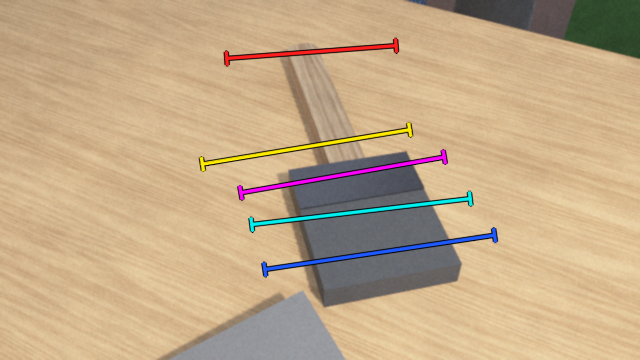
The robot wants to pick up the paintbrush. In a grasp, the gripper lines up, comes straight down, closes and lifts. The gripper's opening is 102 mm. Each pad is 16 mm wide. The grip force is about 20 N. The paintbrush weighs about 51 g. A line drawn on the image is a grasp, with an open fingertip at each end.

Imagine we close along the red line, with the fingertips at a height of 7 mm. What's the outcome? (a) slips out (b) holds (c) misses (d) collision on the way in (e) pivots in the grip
b
